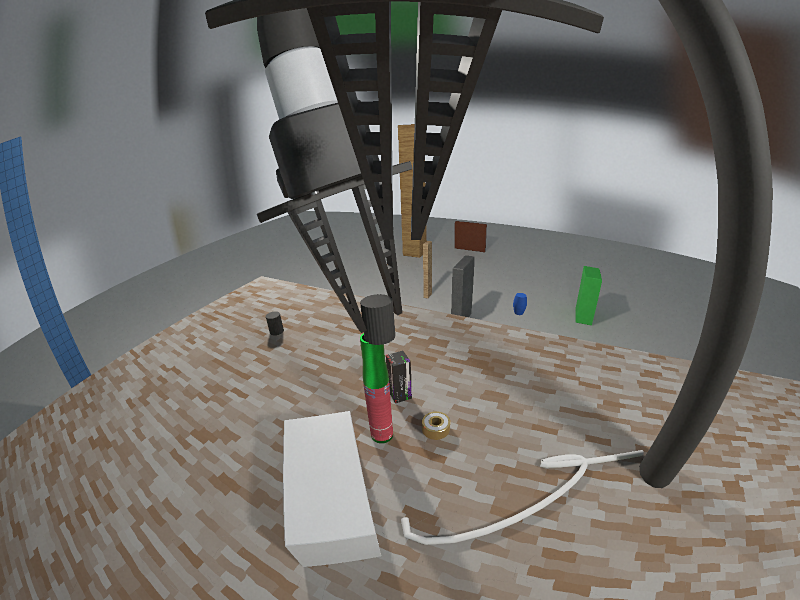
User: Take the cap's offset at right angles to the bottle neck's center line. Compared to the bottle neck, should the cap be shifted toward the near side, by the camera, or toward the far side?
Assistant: Toward the far side, 7.8 mm.

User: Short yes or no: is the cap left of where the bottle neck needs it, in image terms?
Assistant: No

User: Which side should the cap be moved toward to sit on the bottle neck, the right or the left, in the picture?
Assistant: left

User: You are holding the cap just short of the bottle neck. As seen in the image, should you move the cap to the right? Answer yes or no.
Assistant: No
